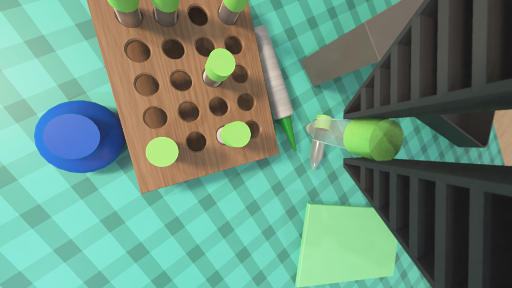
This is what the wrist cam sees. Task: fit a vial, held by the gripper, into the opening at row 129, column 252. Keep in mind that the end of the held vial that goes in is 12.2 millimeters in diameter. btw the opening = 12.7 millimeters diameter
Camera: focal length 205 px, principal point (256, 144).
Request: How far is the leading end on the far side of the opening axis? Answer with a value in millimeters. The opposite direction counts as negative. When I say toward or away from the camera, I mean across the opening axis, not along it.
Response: 17

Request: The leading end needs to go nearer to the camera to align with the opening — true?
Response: Yes

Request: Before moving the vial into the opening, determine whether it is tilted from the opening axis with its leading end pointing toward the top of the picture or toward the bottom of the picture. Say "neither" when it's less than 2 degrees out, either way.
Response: Up

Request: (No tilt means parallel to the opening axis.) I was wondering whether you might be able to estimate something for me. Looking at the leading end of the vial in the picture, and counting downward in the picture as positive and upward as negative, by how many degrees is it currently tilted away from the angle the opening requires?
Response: -8°

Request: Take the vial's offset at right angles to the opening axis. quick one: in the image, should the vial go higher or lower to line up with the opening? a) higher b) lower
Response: a

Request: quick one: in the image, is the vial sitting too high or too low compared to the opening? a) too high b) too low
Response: b

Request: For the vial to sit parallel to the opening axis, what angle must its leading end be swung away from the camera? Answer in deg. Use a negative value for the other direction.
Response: -6

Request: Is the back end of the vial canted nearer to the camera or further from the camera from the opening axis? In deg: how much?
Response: Nearer, 6 degrees

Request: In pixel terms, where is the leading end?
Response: (308, 127)

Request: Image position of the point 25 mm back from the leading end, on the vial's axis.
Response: (337, 132)

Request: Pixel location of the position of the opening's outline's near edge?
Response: (244, 130)

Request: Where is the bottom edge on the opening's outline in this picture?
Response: (253, 138)

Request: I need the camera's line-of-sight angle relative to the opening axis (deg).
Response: 21 degrees

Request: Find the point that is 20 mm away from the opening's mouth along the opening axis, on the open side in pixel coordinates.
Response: (264, 127)

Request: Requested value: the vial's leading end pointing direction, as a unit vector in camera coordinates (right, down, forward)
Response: [-0.28, -0.16, 0.94]

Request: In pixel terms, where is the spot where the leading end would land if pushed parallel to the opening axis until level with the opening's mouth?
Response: (274, 130)

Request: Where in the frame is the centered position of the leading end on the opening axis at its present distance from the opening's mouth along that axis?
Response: (280, 125)
